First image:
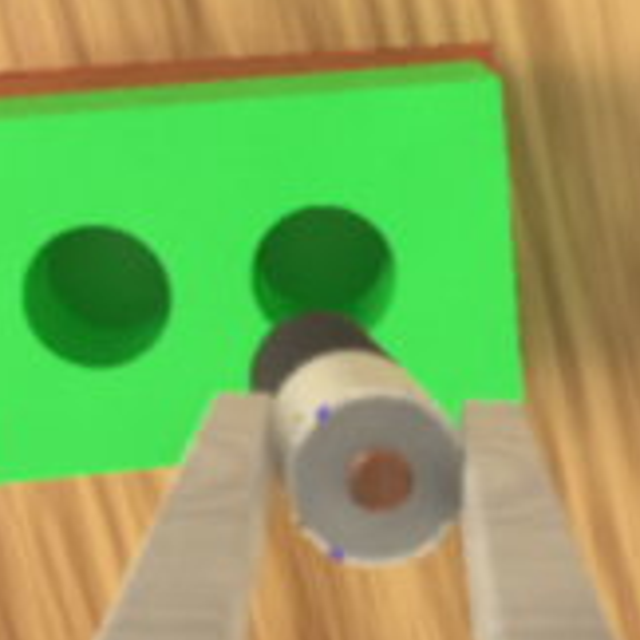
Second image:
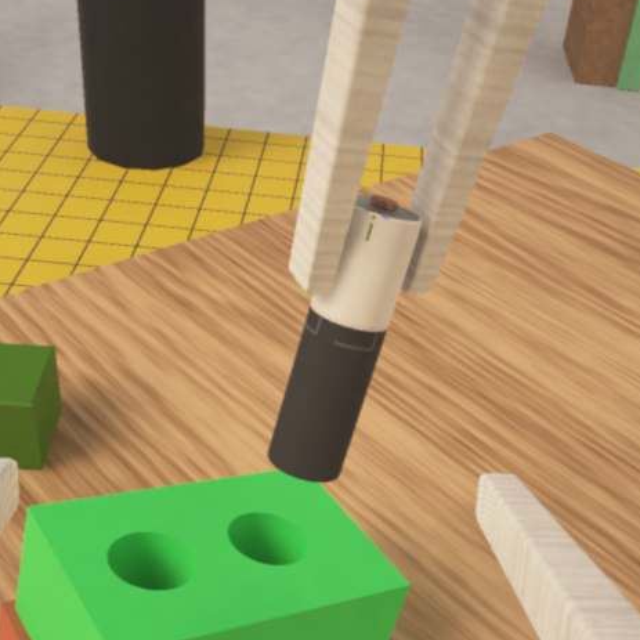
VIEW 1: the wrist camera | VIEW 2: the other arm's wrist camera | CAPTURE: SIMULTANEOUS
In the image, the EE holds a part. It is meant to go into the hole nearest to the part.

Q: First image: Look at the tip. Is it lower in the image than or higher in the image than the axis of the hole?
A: Lower
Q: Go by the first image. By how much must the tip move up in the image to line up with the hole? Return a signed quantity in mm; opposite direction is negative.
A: 6.1
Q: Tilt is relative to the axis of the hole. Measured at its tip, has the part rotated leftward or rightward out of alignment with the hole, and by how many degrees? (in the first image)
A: Leftward, 5°
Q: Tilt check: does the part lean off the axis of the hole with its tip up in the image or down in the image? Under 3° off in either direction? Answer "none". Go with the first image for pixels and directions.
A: Down
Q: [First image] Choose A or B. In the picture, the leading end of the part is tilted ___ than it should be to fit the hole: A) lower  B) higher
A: A
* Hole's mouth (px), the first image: x=324, y=277
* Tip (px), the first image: x=316, y=378
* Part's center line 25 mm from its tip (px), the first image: x=343, y=420
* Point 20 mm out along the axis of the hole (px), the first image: x=326, y=314
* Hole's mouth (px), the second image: x=268, y=538
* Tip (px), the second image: x=303, y=464
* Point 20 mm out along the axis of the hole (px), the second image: x=291, y=458
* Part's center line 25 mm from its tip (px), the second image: x=340, y=343
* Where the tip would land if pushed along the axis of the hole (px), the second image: x=276, y=558
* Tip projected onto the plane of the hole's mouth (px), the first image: x=314, y=328
